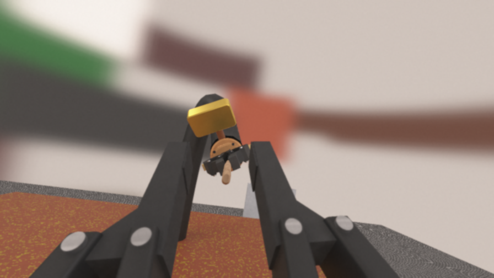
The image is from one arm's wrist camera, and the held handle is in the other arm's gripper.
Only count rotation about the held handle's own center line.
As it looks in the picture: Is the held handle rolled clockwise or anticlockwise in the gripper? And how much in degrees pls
32 deg clockwise
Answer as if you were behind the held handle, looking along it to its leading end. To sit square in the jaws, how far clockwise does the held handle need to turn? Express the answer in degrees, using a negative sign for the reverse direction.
32
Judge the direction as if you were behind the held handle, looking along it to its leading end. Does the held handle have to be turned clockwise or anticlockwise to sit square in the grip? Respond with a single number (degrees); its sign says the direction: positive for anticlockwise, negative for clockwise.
-32
